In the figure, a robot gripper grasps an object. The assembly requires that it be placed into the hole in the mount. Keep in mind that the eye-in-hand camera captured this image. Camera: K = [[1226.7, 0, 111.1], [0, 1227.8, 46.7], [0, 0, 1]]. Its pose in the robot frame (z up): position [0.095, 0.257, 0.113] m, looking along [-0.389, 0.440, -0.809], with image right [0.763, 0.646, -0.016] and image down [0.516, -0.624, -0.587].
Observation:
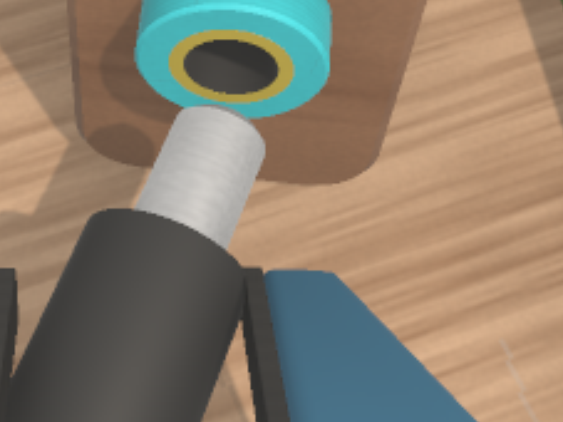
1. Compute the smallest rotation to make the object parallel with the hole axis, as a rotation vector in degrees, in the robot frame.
[0, 0, 15]
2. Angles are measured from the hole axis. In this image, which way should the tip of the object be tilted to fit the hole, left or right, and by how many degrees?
Left, 15 degrees
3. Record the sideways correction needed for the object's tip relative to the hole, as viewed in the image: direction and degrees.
Left, 15°
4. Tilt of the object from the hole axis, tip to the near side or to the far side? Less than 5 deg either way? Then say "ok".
ok
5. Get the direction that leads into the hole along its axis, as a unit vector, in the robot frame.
[-0.54, 0.84, 0.00]
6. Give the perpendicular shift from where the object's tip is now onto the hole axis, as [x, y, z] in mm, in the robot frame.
[0.0, 0.0, 0.0]
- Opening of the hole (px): (230, 67)
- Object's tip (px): (225, 124)
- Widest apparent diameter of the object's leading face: 67 px
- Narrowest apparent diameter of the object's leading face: 34 px
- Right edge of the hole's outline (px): (278, 72)
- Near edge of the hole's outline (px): (233, 39)
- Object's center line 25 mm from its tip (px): (114, 380)
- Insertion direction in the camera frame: [0.13, -0.80, 0.58]
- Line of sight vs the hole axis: 55 deg
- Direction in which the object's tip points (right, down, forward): [0.39, -0.75, 0.53]
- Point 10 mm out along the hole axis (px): (221, 162)
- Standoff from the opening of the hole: 6.2 mm
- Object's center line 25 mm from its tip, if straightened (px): (198, 401)
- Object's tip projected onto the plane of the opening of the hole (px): (230, 67)
